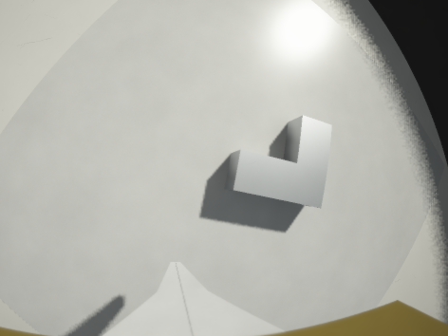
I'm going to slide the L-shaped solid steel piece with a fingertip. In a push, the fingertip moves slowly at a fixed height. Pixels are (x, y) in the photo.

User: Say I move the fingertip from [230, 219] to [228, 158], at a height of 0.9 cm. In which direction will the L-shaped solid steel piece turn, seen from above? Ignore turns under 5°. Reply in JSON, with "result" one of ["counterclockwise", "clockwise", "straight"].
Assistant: {"result": "clockwise"}
